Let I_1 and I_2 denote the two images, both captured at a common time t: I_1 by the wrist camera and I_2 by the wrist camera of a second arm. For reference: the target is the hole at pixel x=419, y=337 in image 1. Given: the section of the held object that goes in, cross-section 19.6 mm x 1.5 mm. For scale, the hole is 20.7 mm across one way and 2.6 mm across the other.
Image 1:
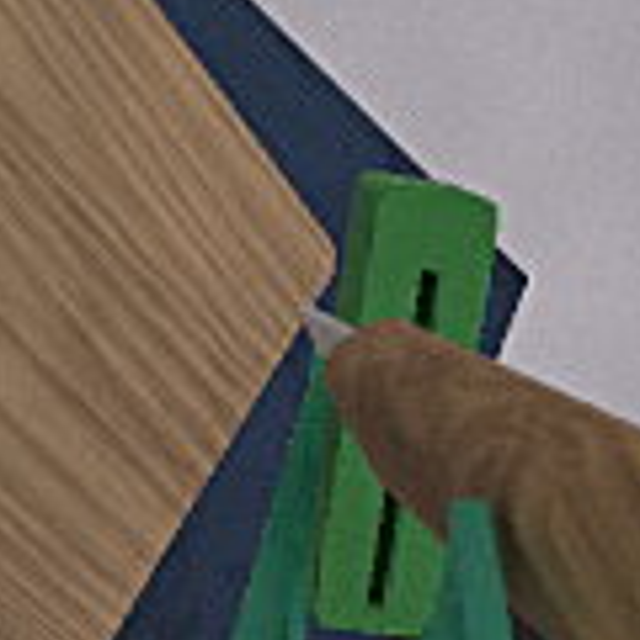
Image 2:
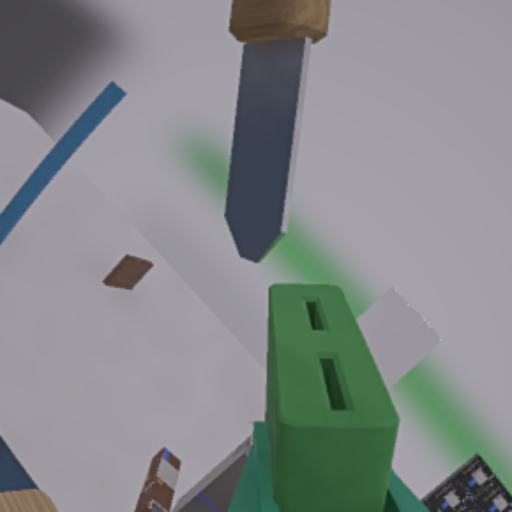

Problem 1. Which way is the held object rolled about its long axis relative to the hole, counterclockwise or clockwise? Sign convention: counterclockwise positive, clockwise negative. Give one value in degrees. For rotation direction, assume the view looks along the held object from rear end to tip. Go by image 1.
38
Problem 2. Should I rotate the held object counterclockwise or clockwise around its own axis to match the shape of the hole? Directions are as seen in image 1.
clockwise
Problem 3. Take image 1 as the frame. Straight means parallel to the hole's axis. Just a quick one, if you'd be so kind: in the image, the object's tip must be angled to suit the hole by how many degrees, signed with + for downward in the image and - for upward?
-2°
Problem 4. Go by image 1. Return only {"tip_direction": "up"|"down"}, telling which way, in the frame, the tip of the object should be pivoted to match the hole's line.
{"tip_direction": "up"}
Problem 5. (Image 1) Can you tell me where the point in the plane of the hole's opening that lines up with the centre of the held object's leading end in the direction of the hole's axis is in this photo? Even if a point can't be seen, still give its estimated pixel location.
(320, 345)
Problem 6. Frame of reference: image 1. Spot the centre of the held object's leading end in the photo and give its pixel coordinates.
(326, 358)
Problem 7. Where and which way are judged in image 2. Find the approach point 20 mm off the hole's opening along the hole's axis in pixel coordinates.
(318, 226)
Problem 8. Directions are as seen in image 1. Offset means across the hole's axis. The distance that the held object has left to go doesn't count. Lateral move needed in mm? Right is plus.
15.3 mm
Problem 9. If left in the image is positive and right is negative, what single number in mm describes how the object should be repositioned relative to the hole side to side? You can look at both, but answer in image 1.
-15.3 mm
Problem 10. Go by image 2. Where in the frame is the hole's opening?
(314, 312)
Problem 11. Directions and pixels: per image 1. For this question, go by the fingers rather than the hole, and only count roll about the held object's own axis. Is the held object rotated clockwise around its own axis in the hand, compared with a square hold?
no
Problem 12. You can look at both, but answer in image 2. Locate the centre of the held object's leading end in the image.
(249, 260)
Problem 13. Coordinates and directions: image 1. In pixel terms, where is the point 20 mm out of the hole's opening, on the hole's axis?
(436, 357)
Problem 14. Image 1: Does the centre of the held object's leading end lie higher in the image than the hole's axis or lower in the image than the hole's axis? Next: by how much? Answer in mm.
1.0 mm lower
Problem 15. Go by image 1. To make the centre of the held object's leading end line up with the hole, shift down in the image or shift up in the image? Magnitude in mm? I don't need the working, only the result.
1.0 mm up
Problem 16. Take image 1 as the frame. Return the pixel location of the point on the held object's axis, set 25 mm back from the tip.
(359, 381)
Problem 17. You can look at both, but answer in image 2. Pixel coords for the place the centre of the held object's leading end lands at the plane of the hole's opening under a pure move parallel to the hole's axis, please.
(249, 316)
